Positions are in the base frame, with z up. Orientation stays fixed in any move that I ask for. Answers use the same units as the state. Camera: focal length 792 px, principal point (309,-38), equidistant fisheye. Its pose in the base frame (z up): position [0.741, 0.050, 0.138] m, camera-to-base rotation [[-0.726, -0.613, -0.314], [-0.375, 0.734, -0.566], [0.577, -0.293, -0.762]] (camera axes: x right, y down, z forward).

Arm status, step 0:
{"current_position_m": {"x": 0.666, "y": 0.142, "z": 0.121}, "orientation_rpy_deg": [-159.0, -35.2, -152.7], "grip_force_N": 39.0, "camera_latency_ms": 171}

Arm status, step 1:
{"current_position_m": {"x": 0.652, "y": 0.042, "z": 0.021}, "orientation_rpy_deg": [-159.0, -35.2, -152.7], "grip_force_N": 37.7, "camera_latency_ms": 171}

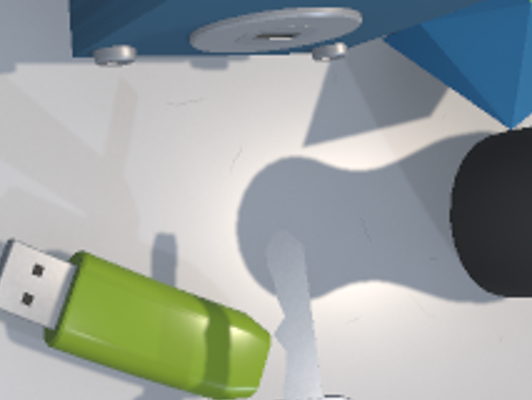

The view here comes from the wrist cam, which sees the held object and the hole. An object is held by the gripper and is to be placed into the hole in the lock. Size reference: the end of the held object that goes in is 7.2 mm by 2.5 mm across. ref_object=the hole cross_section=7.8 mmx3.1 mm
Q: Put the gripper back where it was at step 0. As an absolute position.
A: {"x": 0.666, "y": 0.142, "z": 0.121}
